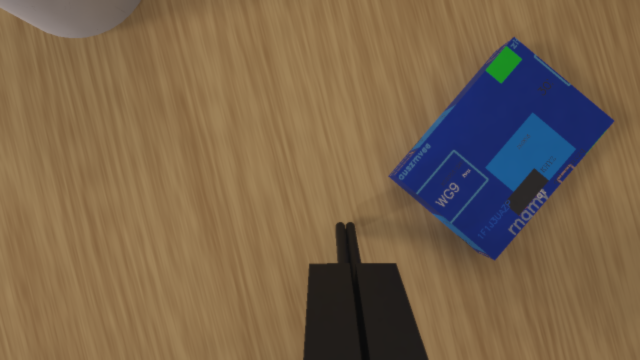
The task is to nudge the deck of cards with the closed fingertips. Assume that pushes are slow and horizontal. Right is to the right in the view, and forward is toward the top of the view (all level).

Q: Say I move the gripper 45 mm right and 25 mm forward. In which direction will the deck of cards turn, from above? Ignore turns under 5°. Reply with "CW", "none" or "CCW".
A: none
